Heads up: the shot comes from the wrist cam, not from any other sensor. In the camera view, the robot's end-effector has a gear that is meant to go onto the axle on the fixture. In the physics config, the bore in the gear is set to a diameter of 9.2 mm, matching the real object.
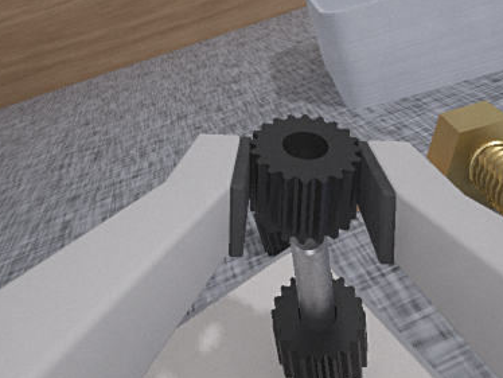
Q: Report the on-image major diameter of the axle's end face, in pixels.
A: 32 px

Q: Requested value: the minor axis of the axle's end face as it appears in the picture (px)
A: 27 px

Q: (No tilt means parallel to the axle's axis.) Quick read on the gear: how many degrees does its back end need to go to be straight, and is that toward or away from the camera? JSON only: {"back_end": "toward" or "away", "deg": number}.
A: {"back_end": "toward", "deg": 4.0}

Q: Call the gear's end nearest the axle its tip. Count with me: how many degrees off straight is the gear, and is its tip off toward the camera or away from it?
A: 4.0 degrees, toward the camera.

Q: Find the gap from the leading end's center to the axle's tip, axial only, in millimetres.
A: 10.9 mm

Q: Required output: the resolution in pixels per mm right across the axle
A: 4.6

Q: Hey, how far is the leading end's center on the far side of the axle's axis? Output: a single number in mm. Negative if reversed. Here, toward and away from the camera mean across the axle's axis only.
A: -0.8

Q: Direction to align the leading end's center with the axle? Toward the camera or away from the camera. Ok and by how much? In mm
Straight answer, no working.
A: away, 0.8 mm

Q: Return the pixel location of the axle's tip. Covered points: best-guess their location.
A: (308, 236)

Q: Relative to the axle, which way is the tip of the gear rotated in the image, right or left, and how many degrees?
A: Left, 8.3 degrees

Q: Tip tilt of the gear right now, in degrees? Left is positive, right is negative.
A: +8.3°

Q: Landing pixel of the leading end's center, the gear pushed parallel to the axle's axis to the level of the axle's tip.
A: (307, 239)
